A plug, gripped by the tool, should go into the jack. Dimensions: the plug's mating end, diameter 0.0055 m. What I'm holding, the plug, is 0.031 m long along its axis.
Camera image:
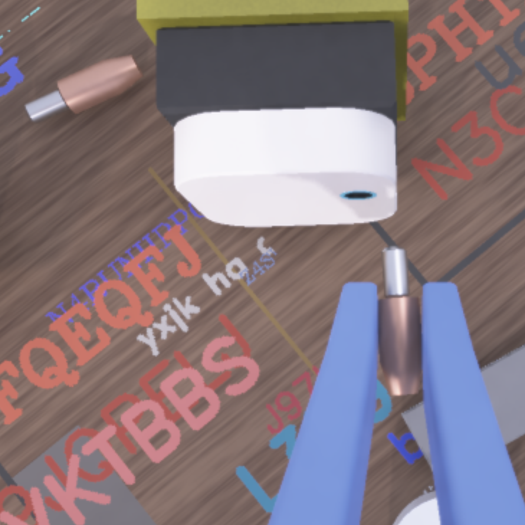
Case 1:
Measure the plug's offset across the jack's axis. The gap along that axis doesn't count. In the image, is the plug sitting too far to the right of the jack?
Yes
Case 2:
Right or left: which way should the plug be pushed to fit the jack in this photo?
It should be pushed to the left.
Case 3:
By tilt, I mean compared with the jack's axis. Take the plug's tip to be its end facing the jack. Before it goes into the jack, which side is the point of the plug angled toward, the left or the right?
It's angled toward the left.
